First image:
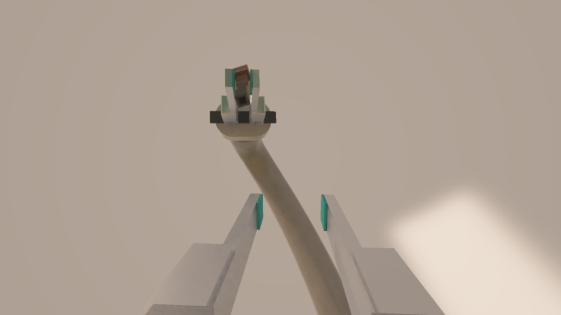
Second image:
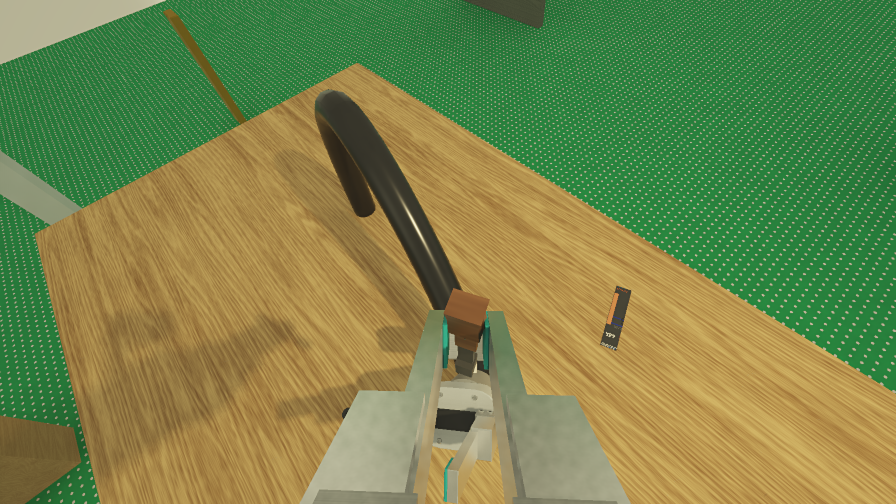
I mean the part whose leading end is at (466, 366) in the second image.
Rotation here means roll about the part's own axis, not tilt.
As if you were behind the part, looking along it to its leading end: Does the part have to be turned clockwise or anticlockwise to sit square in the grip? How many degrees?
Anticlockwise, 18°
